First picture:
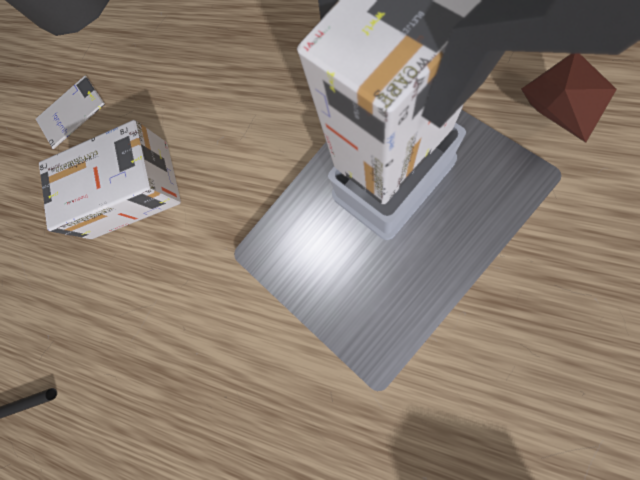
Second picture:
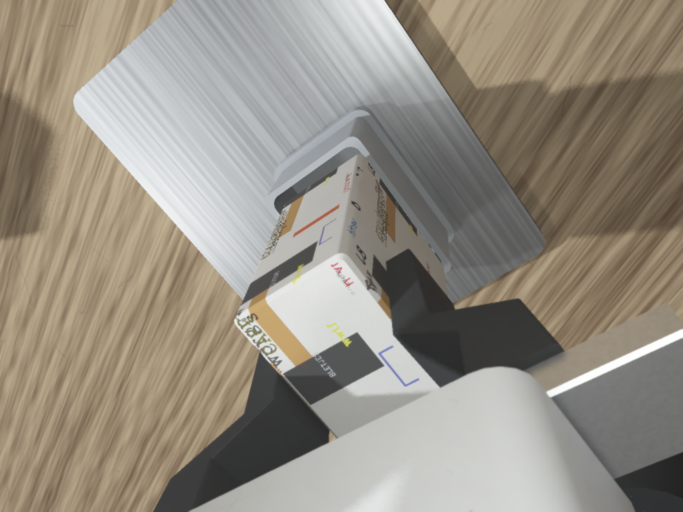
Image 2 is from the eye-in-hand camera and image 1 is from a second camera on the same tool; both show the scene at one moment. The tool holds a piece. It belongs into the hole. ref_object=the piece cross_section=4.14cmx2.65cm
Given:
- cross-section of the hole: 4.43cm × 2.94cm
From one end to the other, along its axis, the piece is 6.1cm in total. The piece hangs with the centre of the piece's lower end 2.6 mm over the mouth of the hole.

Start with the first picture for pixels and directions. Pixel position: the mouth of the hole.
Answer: (394,154)
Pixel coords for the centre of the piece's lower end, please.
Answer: (392,147)
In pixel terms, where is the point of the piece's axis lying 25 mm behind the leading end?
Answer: (396,108)
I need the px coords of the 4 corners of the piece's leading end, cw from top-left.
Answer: (400,93), (451,127), (383,203), (335,166)
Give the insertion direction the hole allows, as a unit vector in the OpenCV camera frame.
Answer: [0.19, 0.16, 0.97]
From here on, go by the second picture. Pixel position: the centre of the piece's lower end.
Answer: (365,236)
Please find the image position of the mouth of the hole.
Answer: (358,234)
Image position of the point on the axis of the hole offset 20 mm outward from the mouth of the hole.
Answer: (351,265)
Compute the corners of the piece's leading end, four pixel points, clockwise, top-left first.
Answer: (286,204), (360,155), (441,267), (369,308)
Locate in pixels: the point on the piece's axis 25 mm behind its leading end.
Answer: (360,278)
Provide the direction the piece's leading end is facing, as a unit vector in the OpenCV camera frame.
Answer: [0.08, -0.44, 0.89]
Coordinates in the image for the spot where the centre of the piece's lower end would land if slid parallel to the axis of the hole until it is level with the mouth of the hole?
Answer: (365,232)
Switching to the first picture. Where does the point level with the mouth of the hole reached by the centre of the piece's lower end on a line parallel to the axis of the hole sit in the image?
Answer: (392,150)
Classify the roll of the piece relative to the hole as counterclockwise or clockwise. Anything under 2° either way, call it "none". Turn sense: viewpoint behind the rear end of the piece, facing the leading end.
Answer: none
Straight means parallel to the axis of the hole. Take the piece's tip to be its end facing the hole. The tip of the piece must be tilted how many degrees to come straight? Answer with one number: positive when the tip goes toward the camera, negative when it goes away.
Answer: -2°
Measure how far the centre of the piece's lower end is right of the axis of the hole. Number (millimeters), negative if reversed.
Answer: -1.3
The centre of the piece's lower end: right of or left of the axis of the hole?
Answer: left
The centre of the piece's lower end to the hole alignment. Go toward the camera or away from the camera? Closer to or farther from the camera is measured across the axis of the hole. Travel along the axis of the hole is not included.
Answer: toward
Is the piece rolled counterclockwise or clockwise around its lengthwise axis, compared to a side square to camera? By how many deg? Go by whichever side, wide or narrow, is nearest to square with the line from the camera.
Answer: clockwise, 35°
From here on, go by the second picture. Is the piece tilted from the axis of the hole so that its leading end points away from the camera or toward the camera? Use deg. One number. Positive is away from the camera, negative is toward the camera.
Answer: -1
